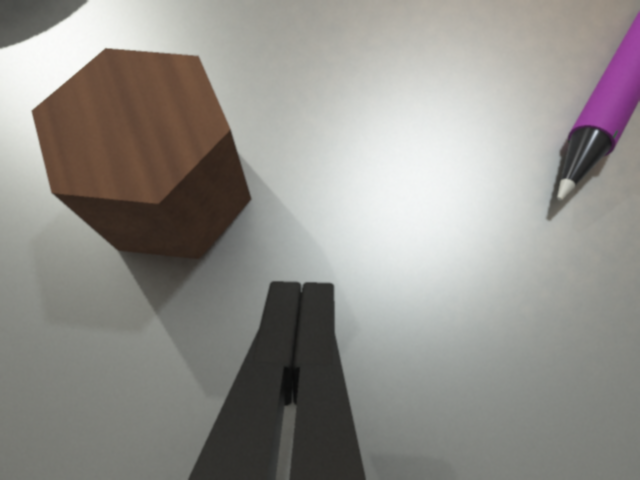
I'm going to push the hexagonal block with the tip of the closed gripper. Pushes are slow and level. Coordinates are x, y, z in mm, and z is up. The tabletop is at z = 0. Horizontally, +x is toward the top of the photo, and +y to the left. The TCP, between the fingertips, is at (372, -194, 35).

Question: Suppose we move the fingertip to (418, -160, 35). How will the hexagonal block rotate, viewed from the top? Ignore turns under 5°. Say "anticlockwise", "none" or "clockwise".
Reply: anticlockwise

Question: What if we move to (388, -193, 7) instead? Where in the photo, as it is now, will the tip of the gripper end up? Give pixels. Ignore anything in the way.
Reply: (302, 276)
